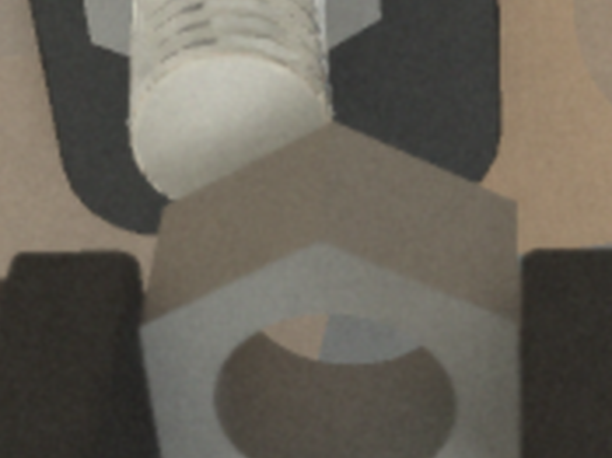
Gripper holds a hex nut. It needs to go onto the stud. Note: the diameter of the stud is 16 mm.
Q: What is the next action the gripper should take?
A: Tilt the hex nut's back end 7° to the right, pivoting on its leading end. Shift the hex nut 8 mm to the left and 5 mm nearer to the camera. Then push it straight on.
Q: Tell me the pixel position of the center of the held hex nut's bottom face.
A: [346, 280]
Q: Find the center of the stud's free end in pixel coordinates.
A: [231, 141]
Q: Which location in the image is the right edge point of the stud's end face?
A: [326, 136]
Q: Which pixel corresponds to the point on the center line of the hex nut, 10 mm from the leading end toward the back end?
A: [338, 370]
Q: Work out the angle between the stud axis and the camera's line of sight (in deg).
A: 37°
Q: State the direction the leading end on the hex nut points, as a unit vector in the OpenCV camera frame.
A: [0.03, -0.66, 0.75]
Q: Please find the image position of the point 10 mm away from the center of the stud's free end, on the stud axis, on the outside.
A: [233, 223]
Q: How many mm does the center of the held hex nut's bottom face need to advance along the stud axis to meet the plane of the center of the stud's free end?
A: 11 mm
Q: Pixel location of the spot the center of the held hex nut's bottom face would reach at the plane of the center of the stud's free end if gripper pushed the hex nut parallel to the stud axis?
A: [339, 188]
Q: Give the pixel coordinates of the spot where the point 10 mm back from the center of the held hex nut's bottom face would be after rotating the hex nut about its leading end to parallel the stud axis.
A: [354, 372]
